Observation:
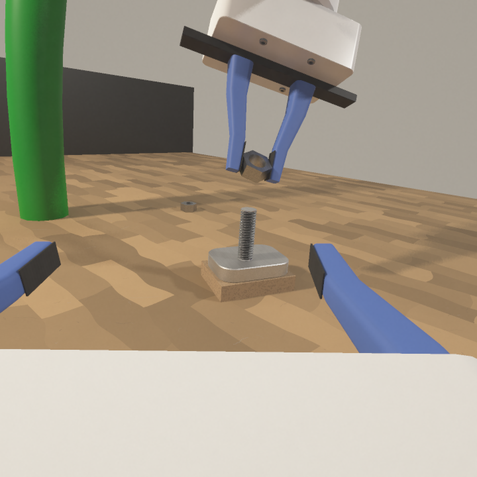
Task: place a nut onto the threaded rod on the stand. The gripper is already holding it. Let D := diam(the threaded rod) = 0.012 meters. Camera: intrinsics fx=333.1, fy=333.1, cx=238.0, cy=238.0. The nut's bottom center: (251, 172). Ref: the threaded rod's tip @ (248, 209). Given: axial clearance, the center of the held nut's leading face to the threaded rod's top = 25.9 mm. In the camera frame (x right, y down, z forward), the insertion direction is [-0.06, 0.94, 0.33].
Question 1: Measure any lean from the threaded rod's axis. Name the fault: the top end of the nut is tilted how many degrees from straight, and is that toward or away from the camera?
29 degrees toward the camera

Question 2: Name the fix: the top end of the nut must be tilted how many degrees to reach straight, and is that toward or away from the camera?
29 degrees away from the camera

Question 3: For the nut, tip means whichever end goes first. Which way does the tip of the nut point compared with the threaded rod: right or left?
Left

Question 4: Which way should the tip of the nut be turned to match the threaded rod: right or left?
Right

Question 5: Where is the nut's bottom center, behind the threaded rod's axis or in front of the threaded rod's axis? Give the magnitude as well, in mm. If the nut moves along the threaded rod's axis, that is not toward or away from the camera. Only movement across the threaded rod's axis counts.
Hard to tell from this view: probably between 4.0 mm in front and 8.0 mm behind. I'd look again from closer, or from another side.

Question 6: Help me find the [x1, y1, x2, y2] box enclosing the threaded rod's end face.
[240, 207, 256, 211]

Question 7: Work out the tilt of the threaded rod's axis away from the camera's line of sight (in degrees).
76

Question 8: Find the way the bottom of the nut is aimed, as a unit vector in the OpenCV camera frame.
[-0.36, 0.60, 0.71]

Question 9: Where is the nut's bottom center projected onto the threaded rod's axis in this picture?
(251, 172)

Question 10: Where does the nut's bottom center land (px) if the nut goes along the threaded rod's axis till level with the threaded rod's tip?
(248, 208)
